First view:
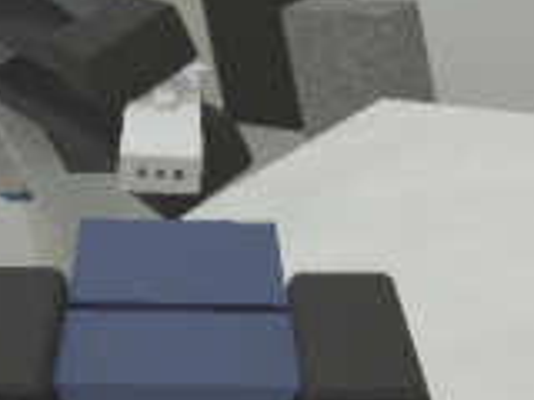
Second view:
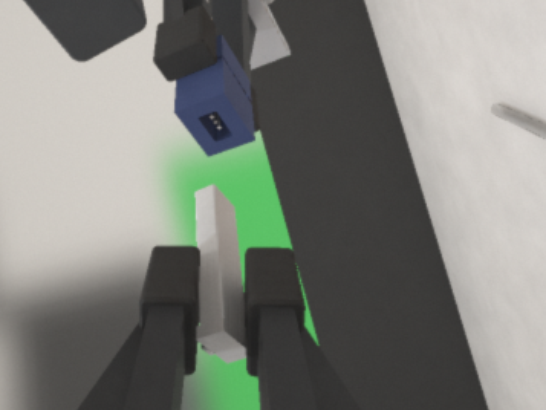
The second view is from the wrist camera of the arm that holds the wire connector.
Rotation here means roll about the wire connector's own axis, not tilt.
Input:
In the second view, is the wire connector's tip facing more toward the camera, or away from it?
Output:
Away
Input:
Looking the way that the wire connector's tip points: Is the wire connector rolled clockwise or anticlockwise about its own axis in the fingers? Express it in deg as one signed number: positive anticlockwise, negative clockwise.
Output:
29
